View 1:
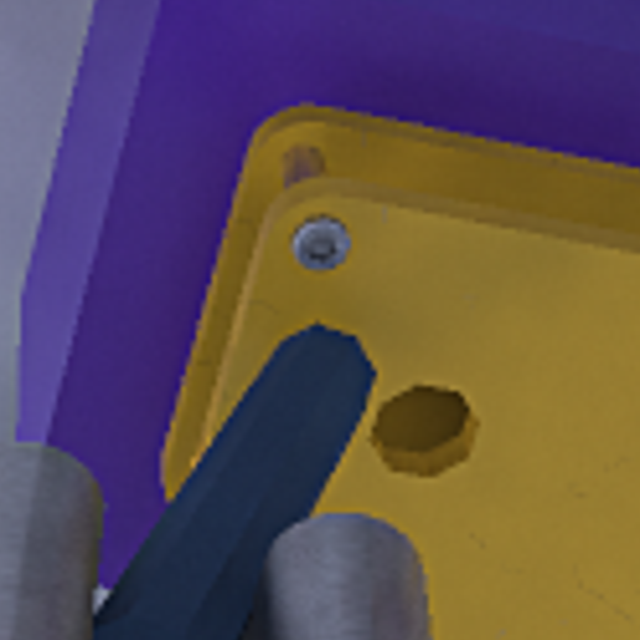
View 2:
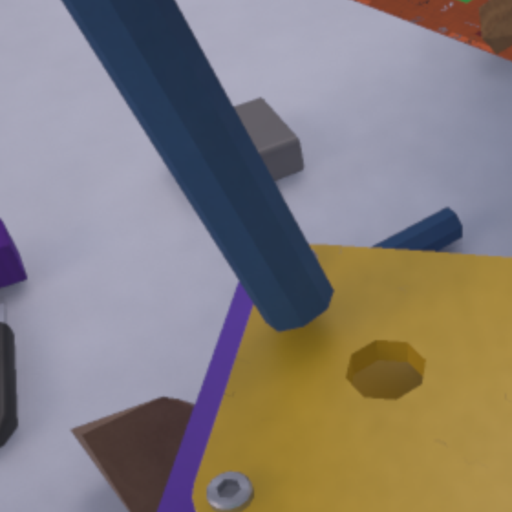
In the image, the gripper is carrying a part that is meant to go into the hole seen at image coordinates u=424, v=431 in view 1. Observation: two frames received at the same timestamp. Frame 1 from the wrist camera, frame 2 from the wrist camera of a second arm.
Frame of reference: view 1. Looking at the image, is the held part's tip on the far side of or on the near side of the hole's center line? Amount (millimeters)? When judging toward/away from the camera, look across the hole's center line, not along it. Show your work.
View 1: leading end at (323, 374), hole at (424, 431)
View 2: leading end at (299, 306), hole at (386, 369)
Let g be the gap along the axis, d the offset away from view 1's camera, and s the offset to the right in view 1
s ≈ -9.1 mm
In view 1 it looks -8.3 mm out along the axis: 0.56 g + 0.83 d + 0.03 s = -8.3
In view 2 it looks 10.5 mm out along the axis: 0.66 g - 0.73 d + 0.19 s = 10.5
Solving: g = 4.5 mm, d = -12.7 mm
Answer: near side, 12.7 mm
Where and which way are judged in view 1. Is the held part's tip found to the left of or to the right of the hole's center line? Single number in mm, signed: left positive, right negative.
9.1
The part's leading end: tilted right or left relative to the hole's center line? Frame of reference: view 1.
right
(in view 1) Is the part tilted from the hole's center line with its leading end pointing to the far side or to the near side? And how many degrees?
far side, 15°
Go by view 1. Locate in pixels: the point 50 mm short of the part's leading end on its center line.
(203, 576)
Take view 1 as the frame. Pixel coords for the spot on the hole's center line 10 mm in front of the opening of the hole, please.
(439, 484)
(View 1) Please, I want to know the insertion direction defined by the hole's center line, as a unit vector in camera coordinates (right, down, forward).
[-0.04, -0.33, 0.94]
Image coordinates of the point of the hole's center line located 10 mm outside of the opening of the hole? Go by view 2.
(381, 322)
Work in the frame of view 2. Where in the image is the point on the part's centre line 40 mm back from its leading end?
(148, 50)
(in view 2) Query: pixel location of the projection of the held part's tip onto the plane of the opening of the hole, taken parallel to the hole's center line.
(304, 326)
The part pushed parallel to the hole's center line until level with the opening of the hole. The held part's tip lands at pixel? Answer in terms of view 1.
(318, 353)
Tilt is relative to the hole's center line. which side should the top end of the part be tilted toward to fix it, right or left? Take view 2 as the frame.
right
